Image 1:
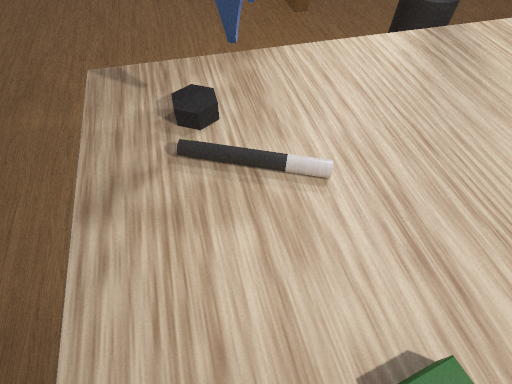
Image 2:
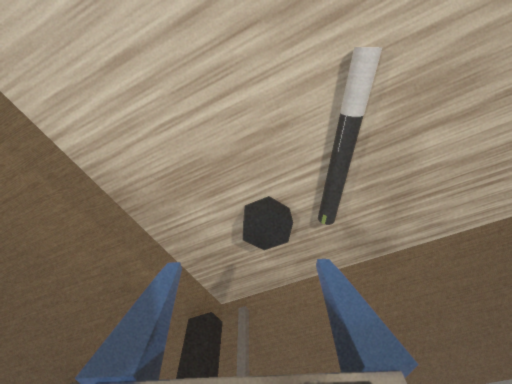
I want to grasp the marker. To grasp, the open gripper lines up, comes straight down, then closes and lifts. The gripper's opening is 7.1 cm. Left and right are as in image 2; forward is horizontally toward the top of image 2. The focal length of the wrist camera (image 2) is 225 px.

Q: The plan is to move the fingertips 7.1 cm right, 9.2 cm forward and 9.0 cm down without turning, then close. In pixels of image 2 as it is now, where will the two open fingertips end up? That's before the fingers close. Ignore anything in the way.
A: (302, 49) and (412, 50)

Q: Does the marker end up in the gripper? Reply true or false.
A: true

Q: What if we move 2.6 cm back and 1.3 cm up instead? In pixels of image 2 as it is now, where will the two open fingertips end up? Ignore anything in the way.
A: (184, 316) and (315, 312)

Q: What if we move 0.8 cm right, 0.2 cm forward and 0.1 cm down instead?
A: (195, 260) and (331, 257)

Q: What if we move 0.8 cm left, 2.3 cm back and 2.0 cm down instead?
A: (182, 262) and (290, 260)

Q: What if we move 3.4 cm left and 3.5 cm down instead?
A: (141, 221) and (251, 219)

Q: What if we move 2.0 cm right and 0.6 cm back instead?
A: (219, 270) and (350, 267)

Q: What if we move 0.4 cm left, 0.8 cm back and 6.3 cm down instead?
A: (197, 204) and (288, 203)

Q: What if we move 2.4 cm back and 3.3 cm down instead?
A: (198, 247) and (299, 245)
